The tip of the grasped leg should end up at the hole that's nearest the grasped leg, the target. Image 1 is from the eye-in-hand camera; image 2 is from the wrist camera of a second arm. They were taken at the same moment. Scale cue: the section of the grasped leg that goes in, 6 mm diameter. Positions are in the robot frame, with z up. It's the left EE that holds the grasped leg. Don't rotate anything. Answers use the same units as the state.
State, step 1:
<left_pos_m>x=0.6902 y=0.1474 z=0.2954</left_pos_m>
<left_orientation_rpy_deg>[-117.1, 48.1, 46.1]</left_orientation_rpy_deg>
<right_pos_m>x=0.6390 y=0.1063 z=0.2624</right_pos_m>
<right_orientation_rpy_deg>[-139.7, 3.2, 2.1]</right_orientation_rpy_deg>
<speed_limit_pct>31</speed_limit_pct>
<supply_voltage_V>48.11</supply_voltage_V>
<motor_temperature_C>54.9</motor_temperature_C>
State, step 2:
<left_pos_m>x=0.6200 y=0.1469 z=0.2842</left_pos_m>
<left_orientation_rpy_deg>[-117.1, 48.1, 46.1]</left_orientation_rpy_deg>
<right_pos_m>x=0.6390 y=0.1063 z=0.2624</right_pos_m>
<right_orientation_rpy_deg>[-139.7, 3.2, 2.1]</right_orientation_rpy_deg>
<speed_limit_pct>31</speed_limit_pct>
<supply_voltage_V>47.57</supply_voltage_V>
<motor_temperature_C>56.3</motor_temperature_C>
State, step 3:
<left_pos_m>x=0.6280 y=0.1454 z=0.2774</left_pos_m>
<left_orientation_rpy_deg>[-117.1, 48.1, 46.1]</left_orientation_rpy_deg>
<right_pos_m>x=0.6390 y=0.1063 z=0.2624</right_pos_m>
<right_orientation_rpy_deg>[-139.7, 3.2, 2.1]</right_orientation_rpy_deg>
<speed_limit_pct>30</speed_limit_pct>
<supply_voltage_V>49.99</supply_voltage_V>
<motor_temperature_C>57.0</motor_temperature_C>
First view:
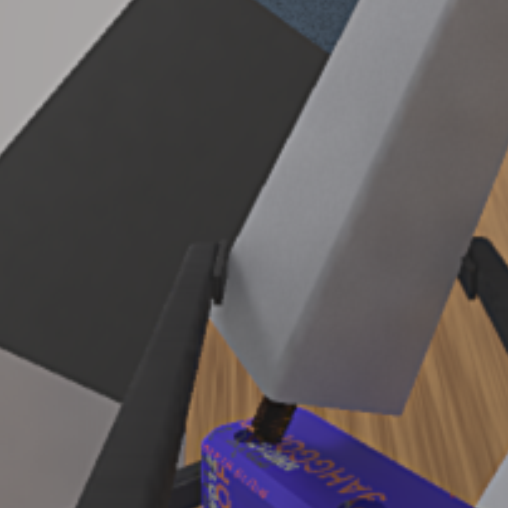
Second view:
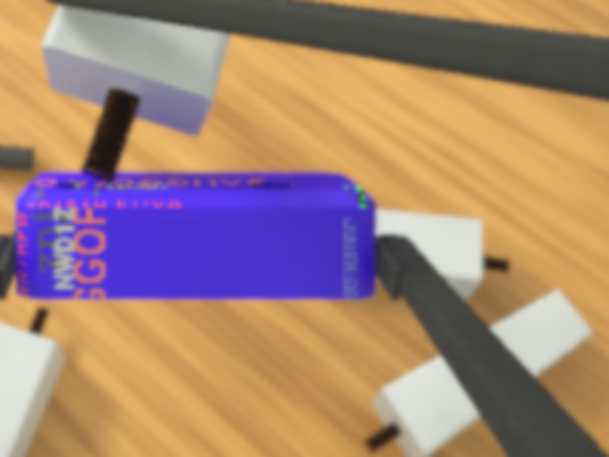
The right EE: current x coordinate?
0.6390
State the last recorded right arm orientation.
[-139.7, 3.2, 2.1]
